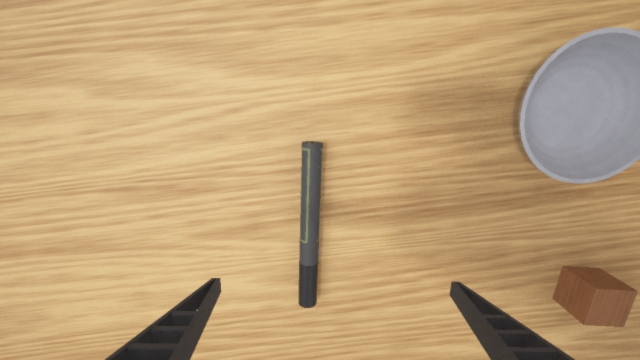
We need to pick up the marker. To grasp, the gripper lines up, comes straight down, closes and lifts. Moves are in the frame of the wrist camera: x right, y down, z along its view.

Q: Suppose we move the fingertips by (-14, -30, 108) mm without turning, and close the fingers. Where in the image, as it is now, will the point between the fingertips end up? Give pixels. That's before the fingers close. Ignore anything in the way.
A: (310, 196)

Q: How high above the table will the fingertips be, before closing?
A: 20 mm

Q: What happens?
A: The fingers miss it, and close on air.

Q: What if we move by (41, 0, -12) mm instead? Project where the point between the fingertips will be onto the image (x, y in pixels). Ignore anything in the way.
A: (453, 298)

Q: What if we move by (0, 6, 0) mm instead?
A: (336, 300)

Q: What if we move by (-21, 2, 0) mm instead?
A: (283, 292)

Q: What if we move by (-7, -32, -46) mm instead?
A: (318, 222)
